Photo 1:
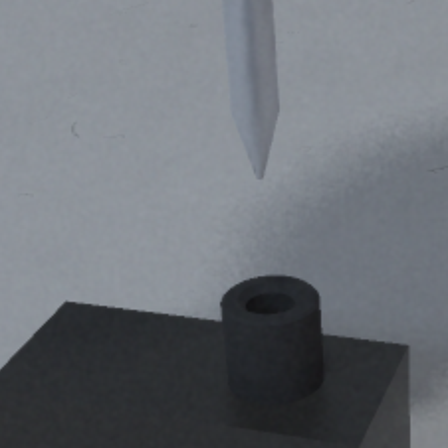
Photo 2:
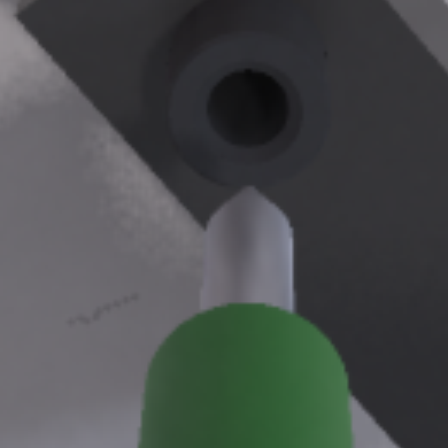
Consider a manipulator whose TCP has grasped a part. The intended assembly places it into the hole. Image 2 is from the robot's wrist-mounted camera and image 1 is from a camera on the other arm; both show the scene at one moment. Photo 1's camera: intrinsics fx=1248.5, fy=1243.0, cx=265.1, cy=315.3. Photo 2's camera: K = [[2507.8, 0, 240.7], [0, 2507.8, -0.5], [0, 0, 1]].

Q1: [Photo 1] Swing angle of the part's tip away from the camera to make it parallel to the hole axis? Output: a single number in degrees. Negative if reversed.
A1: 0
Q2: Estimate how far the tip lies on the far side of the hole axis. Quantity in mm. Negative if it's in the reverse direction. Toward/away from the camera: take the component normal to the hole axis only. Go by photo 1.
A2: 0.0
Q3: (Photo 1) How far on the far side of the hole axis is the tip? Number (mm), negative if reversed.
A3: 0.0
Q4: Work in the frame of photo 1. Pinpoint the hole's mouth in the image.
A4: (269, 297)
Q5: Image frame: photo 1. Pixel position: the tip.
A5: (259, 178)
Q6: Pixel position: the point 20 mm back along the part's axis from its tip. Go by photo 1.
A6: (248, 17)
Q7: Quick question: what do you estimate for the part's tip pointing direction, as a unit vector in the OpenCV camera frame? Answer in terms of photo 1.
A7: [0.06, 0.86, 0.50]
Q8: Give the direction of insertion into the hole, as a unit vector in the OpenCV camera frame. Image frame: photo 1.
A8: [0.07, 0.86, 0.51]
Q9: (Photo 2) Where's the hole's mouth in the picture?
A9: (248, 113)
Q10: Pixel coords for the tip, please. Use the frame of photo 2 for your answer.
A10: (249, 191)
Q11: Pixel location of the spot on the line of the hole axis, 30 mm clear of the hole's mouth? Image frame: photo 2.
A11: (249, 263)
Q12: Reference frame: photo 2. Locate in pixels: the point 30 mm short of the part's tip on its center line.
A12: (246, 373)
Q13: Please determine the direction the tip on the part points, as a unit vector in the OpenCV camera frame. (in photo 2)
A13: [0.01, -0.28, 0.96]
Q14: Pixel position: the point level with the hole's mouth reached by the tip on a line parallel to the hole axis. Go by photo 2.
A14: (248, 113)
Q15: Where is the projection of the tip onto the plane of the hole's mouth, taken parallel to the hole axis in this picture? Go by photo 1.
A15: (269, 297)
